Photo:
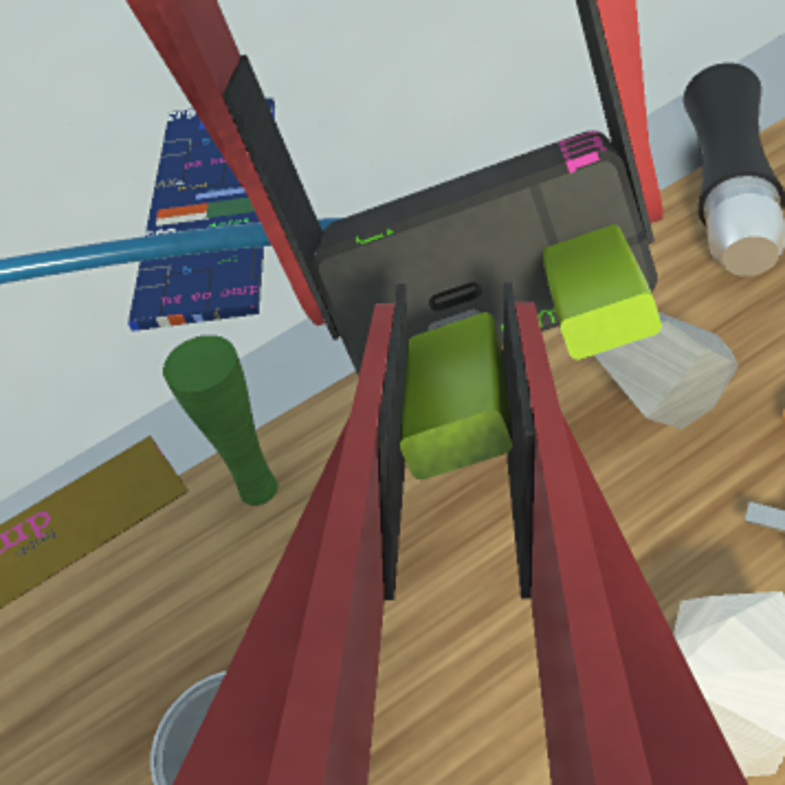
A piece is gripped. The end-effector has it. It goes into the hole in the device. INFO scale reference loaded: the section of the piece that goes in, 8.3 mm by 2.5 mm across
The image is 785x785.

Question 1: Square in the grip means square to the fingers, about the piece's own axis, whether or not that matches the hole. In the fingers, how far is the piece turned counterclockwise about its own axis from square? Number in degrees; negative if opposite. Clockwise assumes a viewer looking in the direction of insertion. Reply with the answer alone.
20
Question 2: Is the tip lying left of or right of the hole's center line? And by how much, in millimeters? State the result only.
0.0 mm
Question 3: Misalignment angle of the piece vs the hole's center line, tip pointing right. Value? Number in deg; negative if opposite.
0
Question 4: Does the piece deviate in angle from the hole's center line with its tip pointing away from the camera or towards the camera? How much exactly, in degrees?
0 degrees
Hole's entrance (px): (455, 296)
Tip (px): (455, 323)
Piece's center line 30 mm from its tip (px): (455, 416)
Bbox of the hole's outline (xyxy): [428, 282, 481, 310]
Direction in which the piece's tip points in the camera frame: [-0.01, -0.40, 0.92]
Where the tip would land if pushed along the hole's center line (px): (455, 296)
